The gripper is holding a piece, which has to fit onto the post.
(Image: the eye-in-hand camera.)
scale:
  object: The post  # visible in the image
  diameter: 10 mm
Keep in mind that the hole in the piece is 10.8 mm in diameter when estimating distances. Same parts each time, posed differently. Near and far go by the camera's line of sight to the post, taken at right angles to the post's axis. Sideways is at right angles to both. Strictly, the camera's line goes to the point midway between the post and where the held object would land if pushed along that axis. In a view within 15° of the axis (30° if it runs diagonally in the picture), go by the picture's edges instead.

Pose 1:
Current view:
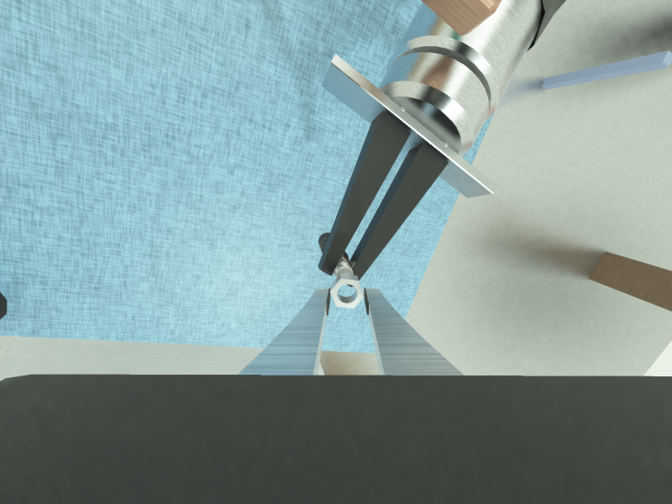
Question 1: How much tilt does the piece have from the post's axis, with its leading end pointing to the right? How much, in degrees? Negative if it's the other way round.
6
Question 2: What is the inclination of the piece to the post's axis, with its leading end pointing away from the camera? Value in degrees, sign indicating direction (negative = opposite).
3
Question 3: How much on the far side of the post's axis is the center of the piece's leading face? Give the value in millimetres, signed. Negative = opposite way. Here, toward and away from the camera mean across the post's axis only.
6.2
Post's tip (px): [344, 274]
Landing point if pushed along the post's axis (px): [345, 285]

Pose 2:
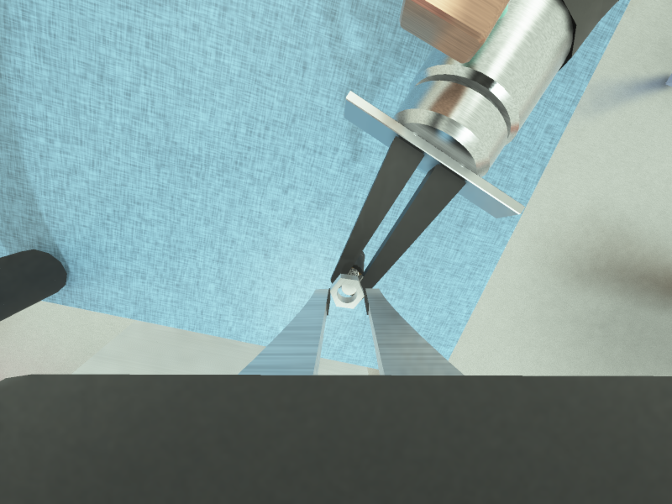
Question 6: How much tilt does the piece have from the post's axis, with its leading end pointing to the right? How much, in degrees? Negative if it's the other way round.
-5
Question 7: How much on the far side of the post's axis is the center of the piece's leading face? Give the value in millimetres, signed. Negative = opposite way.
-3.4
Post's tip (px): [349, 287]
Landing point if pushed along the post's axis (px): [348, 282]

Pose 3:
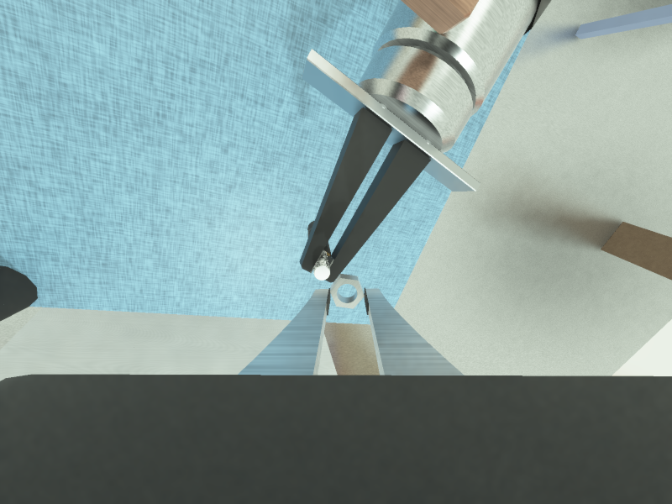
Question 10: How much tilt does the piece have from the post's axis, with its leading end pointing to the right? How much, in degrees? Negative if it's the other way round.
6
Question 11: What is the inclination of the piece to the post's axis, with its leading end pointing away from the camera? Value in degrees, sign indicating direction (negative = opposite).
11
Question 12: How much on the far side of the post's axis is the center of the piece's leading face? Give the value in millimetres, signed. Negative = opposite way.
5.4
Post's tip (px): [322, 273]
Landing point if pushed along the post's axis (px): [343, 277]

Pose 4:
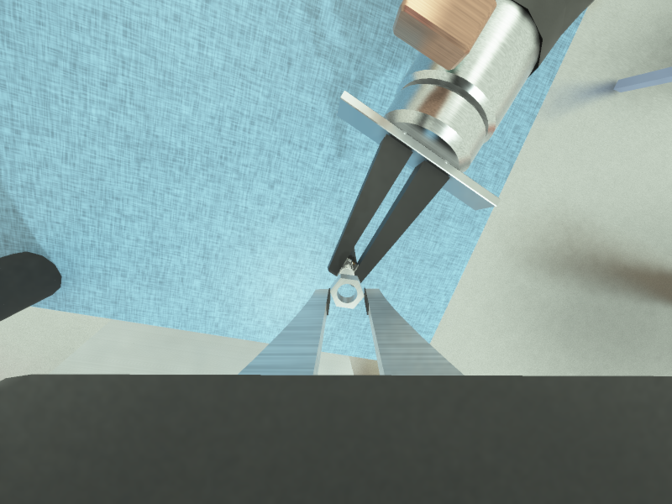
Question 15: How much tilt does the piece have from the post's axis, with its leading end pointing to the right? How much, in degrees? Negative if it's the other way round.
0
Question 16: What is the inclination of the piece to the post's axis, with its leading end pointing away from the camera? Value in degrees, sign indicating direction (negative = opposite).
0
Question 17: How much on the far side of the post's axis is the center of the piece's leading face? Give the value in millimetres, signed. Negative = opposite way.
0.0
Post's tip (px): [346, 275]
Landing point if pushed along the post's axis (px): [346, 275]

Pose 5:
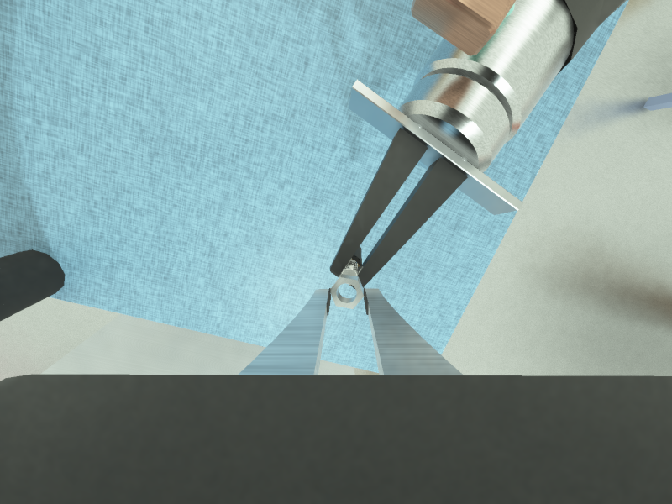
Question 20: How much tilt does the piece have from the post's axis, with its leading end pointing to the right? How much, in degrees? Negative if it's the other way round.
3
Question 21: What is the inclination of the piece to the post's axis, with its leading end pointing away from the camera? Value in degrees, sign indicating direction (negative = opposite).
2
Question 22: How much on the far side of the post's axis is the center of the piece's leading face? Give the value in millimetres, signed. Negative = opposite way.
4.2
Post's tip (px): [349, 276]
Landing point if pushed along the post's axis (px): [348, 283]

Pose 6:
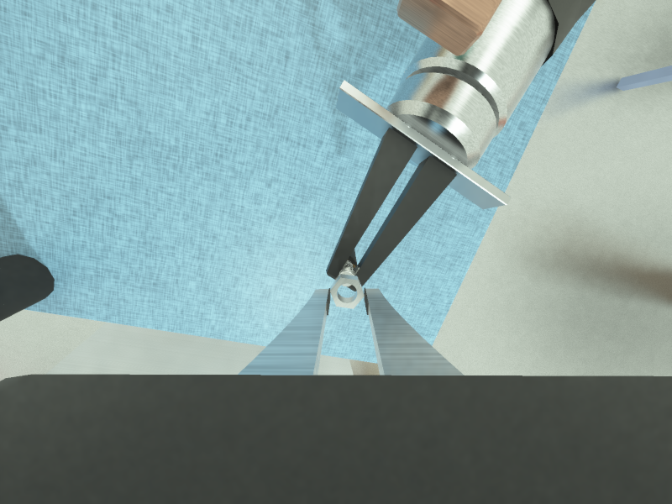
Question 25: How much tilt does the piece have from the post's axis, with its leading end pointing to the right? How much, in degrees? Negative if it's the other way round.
0
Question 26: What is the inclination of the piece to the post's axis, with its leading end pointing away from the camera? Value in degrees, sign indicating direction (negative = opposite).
3
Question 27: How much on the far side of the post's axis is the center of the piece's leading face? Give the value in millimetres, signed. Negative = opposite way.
1.5
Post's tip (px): [346, 279]
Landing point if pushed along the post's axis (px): [346, 281]

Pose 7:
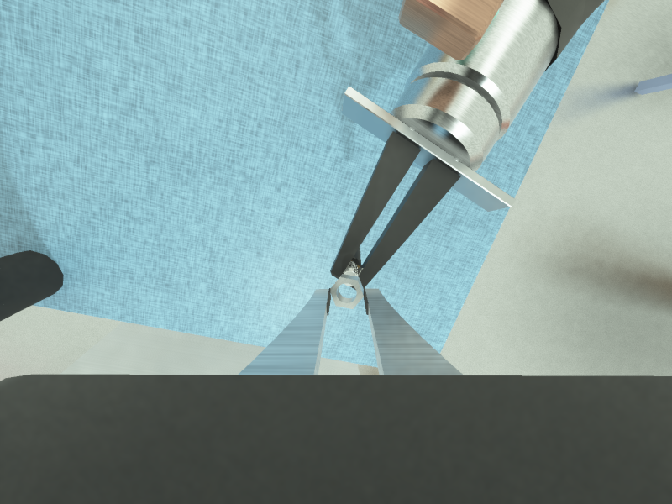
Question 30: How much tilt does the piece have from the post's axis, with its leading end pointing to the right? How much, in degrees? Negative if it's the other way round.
5
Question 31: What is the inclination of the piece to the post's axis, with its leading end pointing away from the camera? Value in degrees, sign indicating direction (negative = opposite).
3
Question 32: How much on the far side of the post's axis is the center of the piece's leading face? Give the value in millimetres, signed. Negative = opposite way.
1.4
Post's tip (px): [349, 278]
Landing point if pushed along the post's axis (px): [349, 280]

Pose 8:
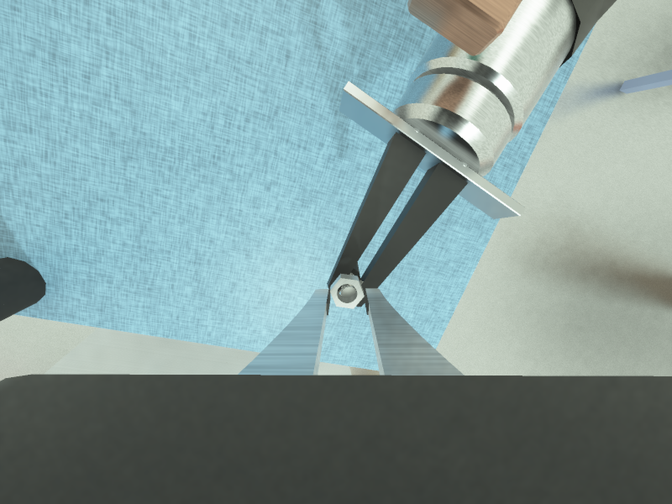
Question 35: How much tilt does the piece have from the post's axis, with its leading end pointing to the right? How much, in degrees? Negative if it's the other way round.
0
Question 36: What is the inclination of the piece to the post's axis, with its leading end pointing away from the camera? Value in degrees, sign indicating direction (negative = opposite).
0
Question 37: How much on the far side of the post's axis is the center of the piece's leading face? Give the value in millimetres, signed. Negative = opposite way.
-3.8
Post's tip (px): [349, 294]
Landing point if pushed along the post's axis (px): [347, 288]
